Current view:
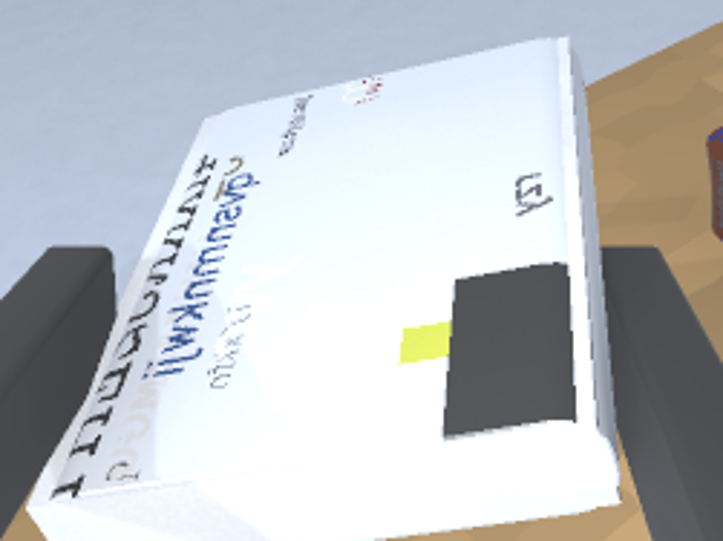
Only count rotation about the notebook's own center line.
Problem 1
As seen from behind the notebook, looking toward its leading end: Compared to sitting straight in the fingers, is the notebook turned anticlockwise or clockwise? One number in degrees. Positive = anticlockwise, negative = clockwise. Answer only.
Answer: 17

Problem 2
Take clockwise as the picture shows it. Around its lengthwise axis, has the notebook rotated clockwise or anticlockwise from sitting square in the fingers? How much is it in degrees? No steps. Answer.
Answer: Anticlockwise, 17°
